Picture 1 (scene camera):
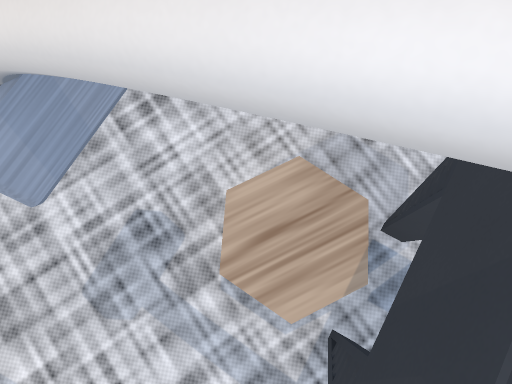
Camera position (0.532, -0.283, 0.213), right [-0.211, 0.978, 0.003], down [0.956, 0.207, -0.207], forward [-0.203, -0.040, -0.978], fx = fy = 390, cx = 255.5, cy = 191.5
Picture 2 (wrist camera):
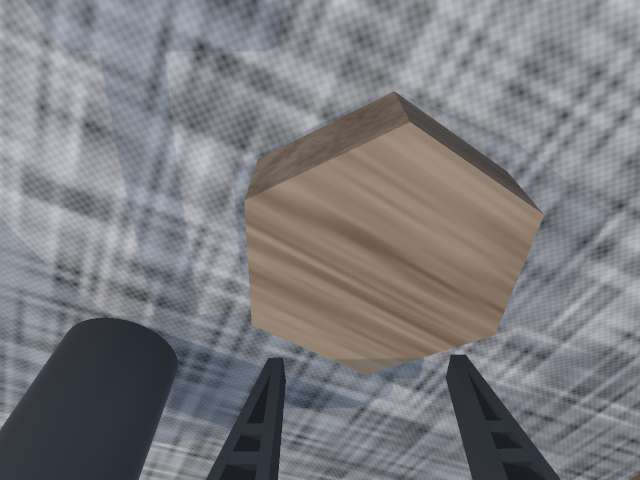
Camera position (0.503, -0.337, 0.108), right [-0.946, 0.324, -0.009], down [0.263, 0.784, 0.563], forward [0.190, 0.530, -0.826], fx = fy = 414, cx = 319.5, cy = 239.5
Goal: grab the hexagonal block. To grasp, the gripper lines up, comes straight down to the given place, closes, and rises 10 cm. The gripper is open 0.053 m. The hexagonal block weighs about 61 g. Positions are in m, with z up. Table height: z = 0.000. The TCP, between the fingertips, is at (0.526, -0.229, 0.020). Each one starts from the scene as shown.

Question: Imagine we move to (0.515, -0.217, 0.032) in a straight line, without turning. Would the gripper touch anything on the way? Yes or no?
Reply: No

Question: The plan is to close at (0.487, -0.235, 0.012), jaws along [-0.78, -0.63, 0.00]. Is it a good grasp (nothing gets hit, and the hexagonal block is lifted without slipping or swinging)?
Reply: No

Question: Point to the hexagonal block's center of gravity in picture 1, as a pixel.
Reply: (293, 238)
